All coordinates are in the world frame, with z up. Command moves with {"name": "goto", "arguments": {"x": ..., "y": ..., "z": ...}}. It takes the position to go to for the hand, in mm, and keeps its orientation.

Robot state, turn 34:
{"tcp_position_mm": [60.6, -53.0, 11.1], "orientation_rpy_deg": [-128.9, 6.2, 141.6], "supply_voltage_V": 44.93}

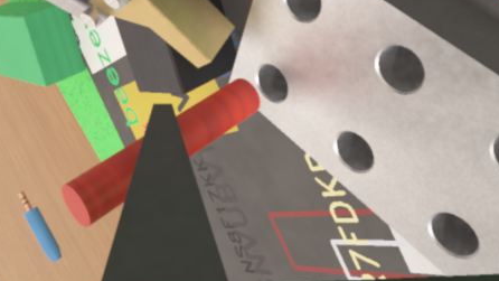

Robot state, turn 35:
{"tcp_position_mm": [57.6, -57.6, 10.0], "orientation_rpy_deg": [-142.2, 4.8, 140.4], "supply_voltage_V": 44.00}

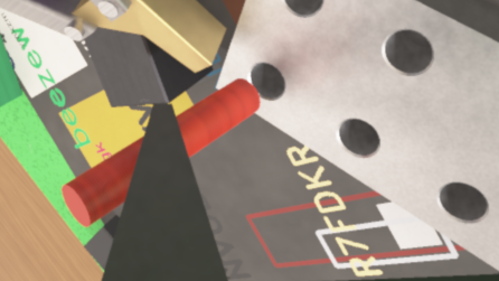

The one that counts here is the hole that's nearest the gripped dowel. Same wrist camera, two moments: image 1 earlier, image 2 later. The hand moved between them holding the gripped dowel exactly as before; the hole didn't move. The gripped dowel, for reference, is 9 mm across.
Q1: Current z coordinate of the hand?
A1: 10.0 mm
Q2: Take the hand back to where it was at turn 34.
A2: {"name": "goto", "arguments": {"x": 60.6, "y": -53.0, "z": 11.1}}
